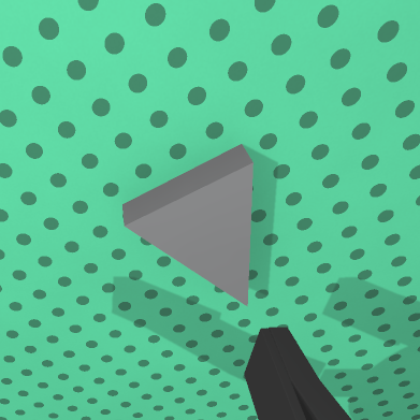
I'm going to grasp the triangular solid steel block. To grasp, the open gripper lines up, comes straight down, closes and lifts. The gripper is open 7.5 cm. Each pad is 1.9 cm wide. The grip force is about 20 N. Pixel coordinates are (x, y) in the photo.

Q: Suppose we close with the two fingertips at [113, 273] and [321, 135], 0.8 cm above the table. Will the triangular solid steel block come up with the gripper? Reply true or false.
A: true
